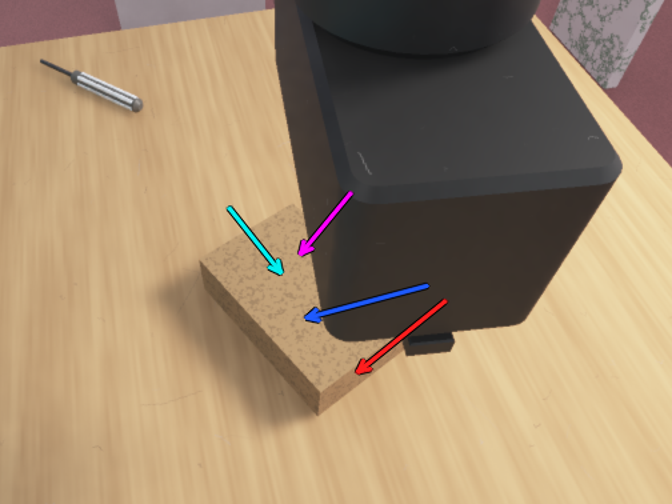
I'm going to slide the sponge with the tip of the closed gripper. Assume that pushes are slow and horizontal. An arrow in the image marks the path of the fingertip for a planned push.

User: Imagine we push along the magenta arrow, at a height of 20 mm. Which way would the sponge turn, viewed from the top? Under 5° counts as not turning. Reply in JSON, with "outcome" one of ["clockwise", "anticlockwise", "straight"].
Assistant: {"outcome": "anticlockwise"}

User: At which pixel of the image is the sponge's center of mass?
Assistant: [304, 302]

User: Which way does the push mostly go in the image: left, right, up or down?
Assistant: down

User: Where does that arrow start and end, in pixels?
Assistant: From [350, 193] to [301, 253]
